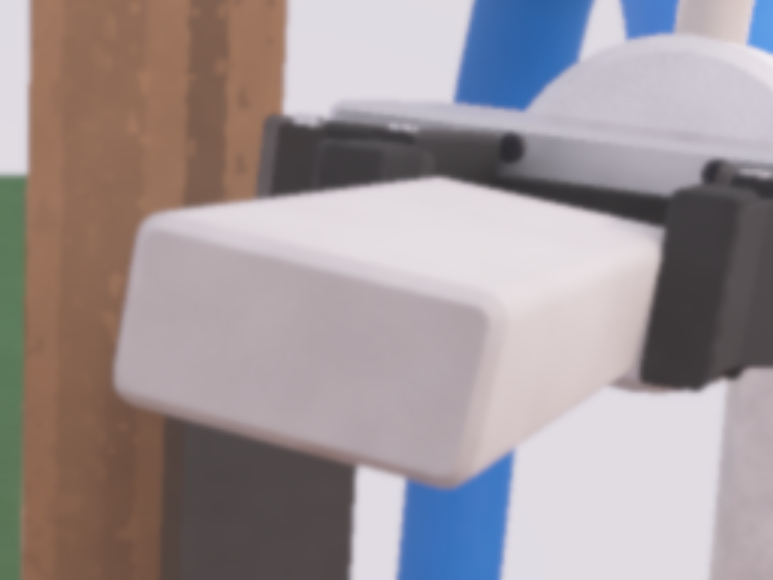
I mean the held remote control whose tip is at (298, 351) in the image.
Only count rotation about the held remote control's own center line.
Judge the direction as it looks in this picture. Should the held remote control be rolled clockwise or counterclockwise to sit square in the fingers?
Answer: counterclockwise
